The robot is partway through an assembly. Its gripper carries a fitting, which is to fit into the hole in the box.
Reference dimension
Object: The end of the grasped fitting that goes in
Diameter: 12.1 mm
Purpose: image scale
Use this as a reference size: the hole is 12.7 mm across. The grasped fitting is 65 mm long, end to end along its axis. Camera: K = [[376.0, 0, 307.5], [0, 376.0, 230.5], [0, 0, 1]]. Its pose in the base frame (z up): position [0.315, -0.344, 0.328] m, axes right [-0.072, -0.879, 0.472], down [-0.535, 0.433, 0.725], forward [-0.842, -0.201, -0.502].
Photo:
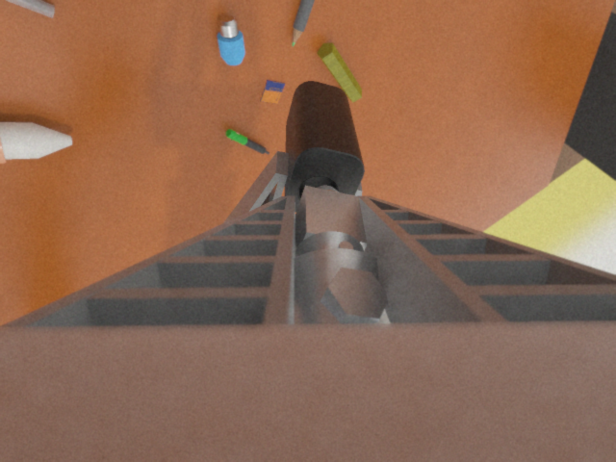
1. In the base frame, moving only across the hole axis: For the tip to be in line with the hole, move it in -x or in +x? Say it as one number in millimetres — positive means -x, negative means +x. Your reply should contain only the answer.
0
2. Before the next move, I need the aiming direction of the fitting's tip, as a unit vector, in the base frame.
[-0.22, -0.43, -0.88]
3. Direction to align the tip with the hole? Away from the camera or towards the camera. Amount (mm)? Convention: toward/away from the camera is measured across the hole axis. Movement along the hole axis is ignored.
0 mm
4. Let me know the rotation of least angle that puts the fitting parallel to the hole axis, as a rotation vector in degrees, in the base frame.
[1, 0, 0]
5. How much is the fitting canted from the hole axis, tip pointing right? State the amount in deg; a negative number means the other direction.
1
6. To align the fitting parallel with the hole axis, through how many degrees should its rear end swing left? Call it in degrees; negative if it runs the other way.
-1
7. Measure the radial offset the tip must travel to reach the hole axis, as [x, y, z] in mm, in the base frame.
[0.3, 1.8, -0.9]
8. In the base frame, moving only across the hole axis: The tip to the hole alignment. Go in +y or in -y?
+y
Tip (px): (324, 195)
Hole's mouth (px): (318, 193)
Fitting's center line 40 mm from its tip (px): (332, 295)
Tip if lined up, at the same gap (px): (318, 195)
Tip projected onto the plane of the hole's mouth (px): (324, 193)
